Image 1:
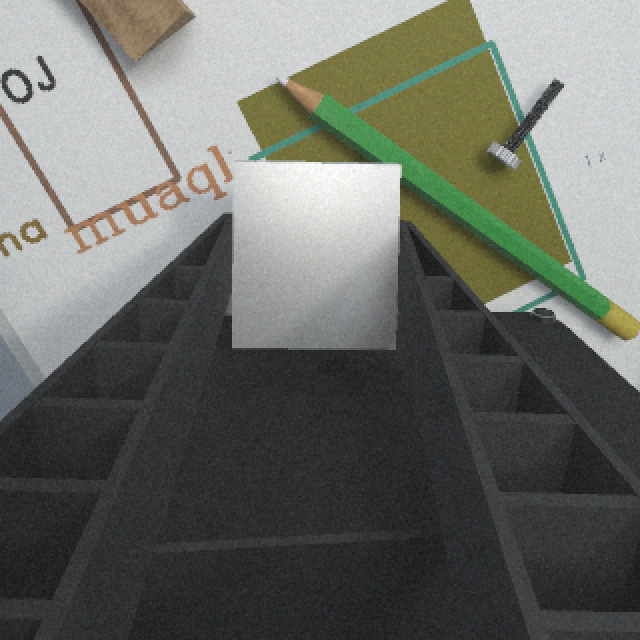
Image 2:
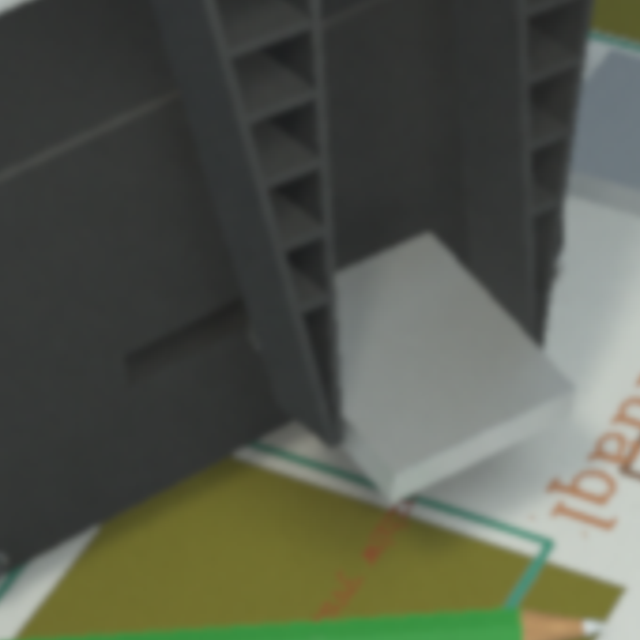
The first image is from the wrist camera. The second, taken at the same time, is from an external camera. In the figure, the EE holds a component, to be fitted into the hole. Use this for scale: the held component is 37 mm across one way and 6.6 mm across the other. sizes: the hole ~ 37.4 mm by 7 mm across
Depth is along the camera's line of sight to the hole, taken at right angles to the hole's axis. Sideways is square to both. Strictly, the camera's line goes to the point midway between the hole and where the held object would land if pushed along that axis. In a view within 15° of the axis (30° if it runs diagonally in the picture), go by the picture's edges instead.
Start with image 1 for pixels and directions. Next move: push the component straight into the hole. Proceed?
No. Swing the component's back end 8° toward the viewer, pivoting on its leading end. Twist it 5° anticlockwise, as seen from its back end. Move the component 19.4 mm to the right and 5.8 mm away from the viewer. Then guide it straight in.
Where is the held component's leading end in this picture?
[314, 344]
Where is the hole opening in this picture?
[395, 365]
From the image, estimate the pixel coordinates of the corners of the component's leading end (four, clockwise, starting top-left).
[236, 339], [392, 340], [395, 350], [231, 348]
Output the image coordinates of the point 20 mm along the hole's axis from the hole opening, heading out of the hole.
[400, 287]
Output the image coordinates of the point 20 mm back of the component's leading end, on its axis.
[315, 258]
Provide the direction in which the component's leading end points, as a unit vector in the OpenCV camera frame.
[-0.02, 1.00, 0.06]
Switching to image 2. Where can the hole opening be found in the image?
[219, 324]
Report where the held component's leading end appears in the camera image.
[339, 284]
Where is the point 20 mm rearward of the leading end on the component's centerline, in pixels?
[407, 358]
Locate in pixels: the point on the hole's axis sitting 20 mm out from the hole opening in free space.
[284, 387]
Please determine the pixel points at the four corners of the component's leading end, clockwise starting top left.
[251, 310], [428, 231], [425, 259], [248, 338]
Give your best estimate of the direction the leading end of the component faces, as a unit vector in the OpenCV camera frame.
[-0.59, -0.50, 0.64]
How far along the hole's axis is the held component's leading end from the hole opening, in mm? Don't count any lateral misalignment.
7.1 mm
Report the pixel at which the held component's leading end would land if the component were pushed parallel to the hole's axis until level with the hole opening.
[316, 262]
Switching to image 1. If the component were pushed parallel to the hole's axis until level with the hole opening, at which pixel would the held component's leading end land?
[313, 372]
